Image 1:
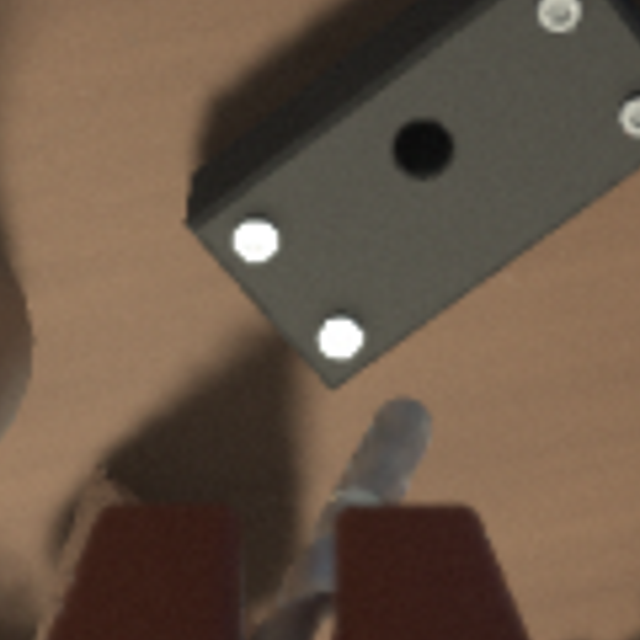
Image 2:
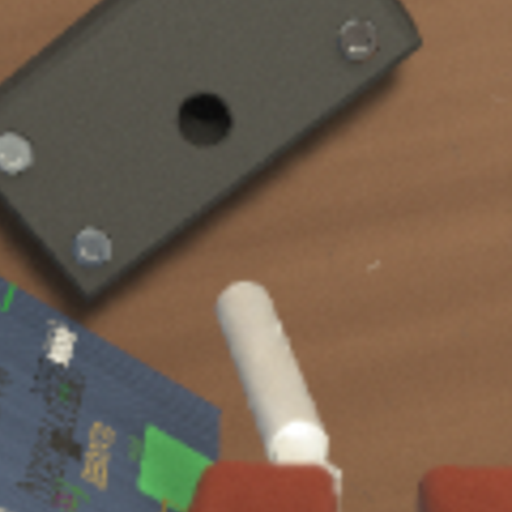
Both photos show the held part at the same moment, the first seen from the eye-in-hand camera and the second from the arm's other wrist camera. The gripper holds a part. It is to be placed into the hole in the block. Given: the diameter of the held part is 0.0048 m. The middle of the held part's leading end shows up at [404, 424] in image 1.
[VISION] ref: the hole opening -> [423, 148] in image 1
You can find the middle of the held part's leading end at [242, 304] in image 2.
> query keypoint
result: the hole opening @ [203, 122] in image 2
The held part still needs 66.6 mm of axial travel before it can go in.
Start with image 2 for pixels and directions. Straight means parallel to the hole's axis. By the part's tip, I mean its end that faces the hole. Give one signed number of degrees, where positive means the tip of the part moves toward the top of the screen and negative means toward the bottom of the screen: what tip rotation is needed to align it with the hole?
-9
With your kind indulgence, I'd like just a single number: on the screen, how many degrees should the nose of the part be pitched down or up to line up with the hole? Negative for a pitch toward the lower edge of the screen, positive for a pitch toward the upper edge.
-9°
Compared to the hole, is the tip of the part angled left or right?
Left.
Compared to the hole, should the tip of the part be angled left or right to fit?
Right.
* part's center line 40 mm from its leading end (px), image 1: [313, 602]
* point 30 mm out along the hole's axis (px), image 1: [440, 253]
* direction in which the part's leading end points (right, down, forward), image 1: [0.19, -0.24, 0.95]
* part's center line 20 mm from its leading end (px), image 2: [288, 424]
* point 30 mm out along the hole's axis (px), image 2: [196, 190]
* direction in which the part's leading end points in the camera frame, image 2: [-0.18, -0.60, 0.78]
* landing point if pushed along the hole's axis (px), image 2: [246, 122]
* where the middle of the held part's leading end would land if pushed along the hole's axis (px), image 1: [375, 149]
